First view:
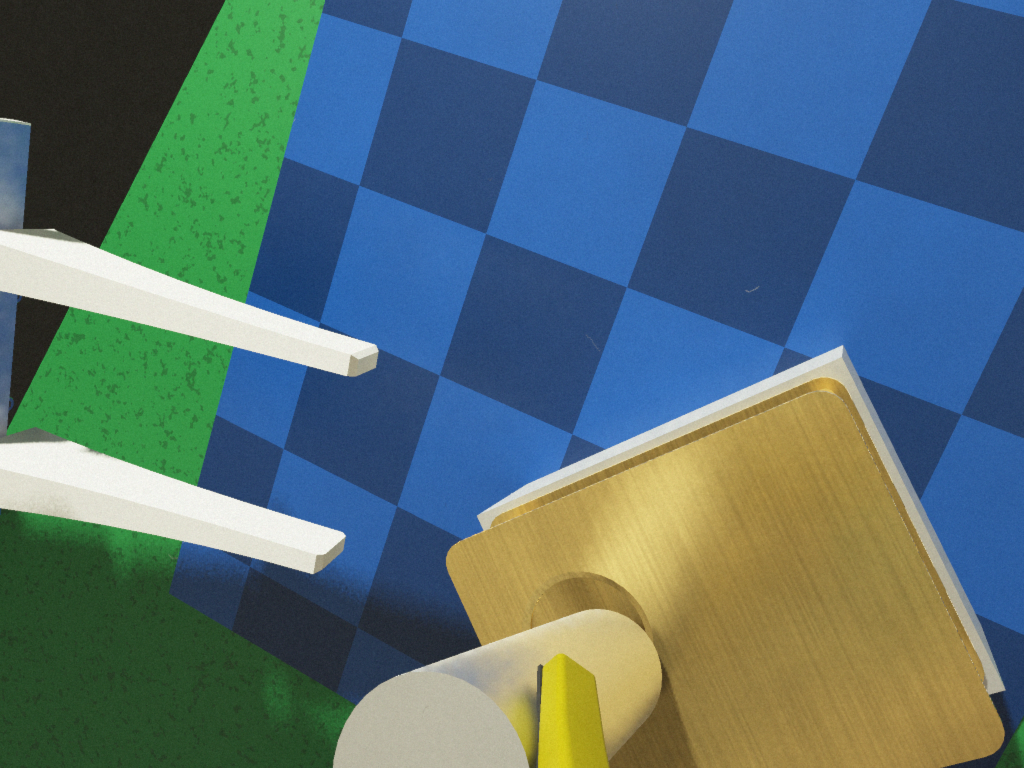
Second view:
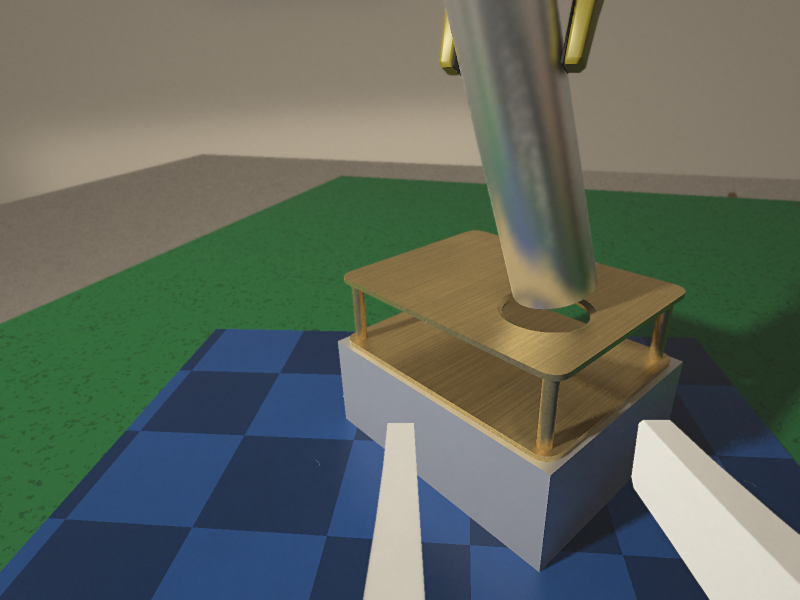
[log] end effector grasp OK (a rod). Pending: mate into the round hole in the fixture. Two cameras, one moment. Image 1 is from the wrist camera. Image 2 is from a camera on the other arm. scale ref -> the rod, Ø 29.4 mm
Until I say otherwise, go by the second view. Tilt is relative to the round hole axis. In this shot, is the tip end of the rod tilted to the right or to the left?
It's tilted to the right.
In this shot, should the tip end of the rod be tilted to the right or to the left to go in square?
It should be tilted to the left.
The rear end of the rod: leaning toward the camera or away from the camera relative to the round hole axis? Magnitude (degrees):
Toward, 7°
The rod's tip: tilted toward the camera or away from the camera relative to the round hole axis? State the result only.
Away
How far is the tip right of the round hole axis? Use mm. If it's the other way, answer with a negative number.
2
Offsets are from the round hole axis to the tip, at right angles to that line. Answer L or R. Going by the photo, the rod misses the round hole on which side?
R
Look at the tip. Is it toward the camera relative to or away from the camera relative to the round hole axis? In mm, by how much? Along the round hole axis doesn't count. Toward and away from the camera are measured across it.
Away, 7 mm
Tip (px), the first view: (600, 672)
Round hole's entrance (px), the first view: (585, 638)
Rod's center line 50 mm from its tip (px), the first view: (536, 714)
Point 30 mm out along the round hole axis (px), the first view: (546, 691)
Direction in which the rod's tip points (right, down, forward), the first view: [0.33, 0.15, 0.93]
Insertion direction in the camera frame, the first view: [0.36, -0.11, 0.93]
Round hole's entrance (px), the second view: (545, 309)
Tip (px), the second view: (553, 286)
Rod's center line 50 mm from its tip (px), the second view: (528, 149)
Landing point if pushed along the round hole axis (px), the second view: (552, 300)
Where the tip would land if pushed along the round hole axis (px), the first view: (606, 662)
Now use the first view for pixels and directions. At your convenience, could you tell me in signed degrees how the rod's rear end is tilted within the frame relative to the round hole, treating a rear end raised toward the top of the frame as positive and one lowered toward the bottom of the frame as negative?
+15°
